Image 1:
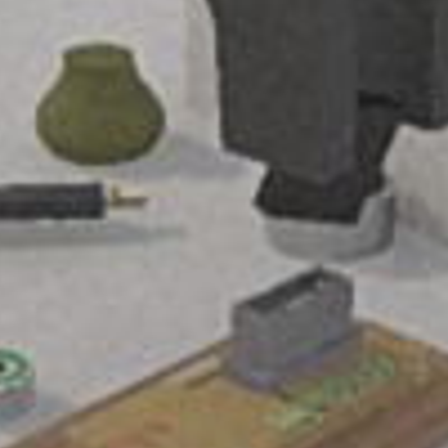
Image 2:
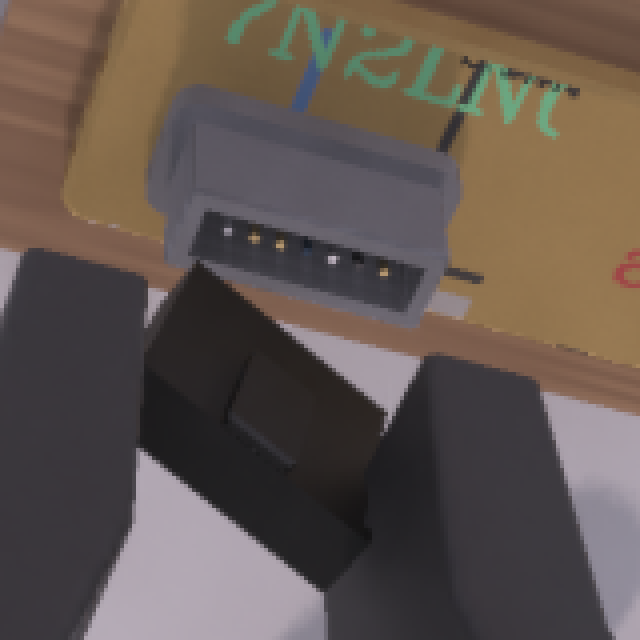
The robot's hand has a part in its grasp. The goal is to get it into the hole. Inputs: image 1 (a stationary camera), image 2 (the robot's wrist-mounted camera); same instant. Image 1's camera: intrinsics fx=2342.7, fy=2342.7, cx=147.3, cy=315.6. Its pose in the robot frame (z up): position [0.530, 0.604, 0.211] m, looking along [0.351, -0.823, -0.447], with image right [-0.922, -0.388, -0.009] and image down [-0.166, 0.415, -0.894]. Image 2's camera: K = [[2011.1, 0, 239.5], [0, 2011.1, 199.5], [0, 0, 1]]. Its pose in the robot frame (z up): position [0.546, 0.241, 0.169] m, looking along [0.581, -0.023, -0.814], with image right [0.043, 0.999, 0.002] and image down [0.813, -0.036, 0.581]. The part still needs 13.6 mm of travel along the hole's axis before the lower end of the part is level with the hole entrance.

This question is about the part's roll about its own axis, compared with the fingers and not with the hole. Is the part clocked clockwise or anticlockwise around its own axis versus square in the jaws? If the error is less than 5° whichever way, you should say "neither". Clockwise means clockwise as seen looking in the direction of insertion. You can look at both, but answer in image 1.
clockwise
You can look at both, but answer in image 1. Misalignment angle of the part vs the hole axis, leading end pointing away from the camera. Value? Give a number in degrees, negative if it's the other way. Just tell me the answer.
-2
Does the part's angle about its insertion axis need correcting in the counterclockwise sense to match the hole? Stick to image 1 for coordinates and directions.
Yes.
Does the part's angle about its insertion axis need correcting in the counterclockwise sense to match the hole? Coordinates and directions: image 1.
Yes.
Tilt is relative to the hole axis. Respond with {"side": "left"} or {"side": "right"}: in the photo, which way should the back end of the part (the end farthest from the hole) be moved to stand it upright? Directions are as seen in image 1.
{"side": "left"}
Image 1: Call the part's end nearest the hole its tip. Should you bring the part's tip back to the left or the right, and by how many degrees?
The right, 20°
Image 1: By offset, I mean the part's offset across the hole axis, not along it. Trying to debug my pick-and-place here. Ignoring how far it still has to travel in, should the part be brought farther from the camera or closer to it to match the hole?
Closer
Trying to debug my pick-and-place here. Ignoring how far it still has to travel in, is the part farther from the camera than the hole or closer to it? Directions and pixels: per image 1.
Farther
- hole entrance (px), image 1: [292, 290]
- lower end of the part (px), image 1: [303, 216]
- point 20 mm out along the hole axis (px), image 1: [294, 189]
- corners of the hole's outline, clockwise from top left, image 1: [242, 305], [318, 268], [341, 277], [265, 314]
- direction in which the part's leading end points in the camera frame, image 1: [-0.34, 0.84, 0.42]
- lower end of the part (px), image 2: [274, 355]
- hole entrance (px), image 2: [307, 262]
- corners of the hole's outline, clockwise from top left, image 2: [205, 209], [426, 269], [404, 313], [187, 255]
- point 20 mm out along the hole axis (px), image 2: [314, 411]
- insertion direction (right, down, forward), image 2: [0.00, -0.58, 0.81]
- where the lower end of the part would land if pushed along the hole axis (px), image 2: [272, 257]
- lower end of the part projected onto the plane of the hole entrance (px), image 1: [302, 284]
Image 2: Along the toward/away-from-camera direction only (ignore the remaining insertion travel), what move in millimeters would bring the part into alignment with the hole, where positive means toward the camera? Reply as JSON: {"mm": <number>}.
{"mm": -0.7}
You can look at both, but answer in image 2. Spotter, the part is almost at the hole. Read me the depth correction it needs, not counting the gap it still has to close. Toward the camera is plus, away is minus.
-0.7 mm
